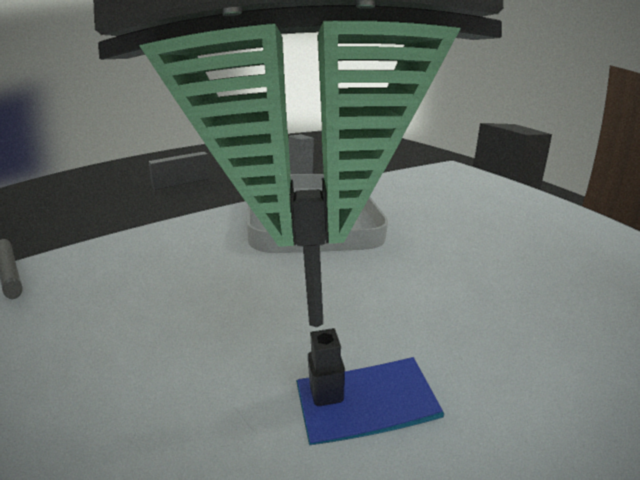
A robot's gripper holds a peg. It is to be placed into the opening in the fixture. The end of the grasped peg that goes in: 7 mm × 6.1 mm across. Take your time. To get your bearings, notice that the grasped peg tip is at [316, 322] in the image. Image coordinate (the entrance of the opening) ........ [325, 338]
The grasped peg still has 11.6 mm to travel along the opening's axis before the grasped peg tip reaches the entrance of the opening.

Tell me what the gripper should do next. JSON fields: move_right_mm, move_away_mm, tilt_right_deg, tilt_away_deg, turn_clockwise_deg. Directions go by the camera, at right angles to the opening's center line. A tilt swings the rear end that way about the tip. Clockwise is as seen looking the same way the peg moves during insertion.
{"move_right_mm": 3.6, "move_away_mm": 1.6, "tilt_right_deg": 1, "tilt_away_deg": 1, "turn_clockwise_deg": -8}
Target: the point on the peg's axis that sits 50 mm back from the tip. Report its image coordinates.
[309, 211]
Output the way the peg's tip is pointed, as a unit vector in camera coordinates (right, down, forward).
[0.04, 0.89, 0.46]
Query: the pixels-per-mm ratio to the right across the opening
2.3
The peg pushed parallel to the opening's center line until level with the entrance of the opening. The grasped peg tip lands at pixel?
[317, 341]
